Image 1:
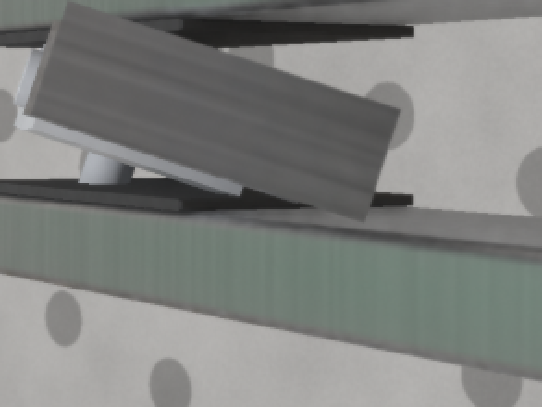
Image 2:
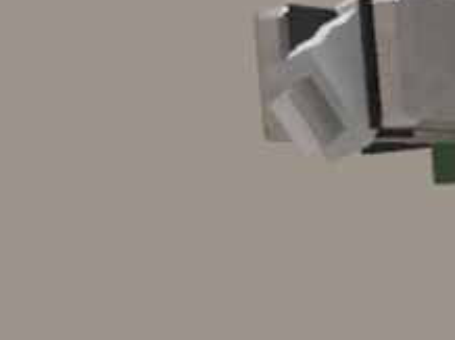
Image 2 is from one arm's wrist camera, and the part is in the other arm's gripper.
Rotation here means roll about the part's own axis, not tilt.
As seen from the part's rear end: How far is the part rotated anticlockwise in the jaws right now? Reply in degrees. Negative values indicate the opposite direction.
-18

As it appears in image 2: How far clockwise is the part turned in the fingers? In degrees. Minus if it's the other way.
-18

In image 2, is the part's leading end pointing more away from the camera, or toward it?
toward

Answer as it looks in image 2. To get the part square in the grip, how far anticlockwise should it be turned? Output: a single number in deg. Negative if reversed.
-18
